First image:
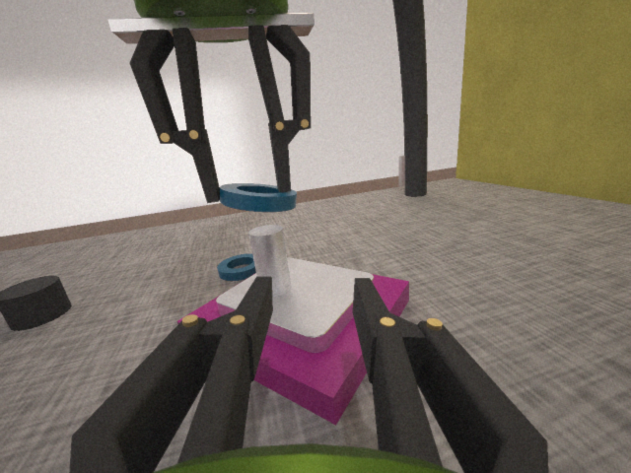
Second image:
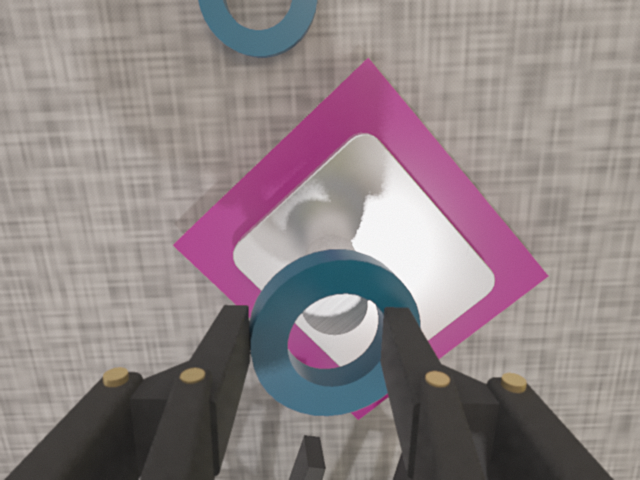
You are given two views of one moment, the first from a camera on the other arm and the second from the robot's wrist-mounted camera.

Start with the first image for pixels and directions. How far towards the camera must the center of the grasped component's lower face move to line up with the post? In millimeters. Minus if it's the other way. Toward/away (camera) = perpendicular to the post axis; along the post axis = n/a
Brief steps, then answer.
The first image: leading end at (258, 203), post at (265, 230)
The second image: leading end at (331, 326), post at (334, 304)
Let g be the gap along the axis, d the offset away from the first image's camera, and s the offset to the right in the first image
s ≈ -1.6 mm
In the first image it looks 18.3 mm out along the axis: 0.96 g + 0.29 d = 18.3
In the second image it looks 6.3 mm out along the axis: 0.42 g - 0.9 d + 0.09 s = 6.3
Solving: g = 18.6 mm, d = 1.5 mm
So: 1.5

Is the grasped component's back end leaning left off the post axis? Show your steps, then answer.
Leading end at (258, 203)
10 mm back along its center line: (259, 188)
If it were straight, that would be at (256, 188)
The difference has a component of 3.3 px right
At about 1.55 px/mm, that's 3.3 / 1.55 = 2.1 mm
Its back end leans asin(2.1 / 10) = 12° that way, so its leading end points left
So: No

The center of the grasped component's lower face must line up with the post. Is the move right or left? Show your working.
Leading end at (258, 203), post at (265, 230)
Gap along the axis ≈ 18.6 mm
Pushed straight on, it lands at (263, 229)
Its miss has a component of 2.3 px left
Scale that way ≈ 1.48 px/mm
Offset = 2.3 / 1.48 = 1.6 mm
So: Right
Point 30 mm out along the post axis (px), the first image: (258, 186)
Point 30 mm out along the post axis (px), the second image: (337, 351)
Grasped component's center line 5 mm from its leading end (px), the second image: (335, 334)
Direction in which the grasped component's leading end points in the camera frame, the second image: [-0.21, -0.30, 0.93]
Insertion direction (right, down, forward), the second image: [0.00, -0.29, 0.96]
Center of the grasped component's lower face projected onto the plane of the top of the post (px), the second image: (330, 300)

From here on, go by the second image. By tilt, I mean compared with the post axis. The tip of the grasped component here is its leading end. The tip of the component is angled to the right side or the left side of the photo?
It is angled to the left side.

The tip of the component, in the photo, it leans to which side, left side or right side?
left
